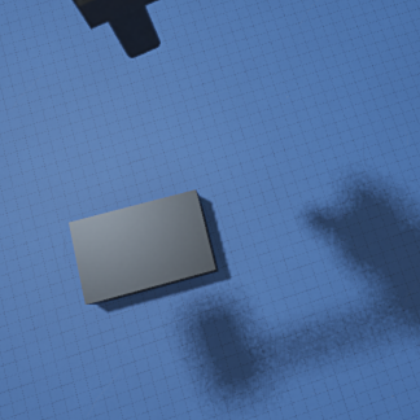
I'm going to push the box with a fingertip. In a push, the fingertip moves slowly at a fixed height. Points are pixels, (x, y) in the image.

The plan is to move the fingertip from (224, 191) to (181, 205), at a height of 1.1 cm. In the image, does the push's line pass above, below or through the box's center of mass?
Above it

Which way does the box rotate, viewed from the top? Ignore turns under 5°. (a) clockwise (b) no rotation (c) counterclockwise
c
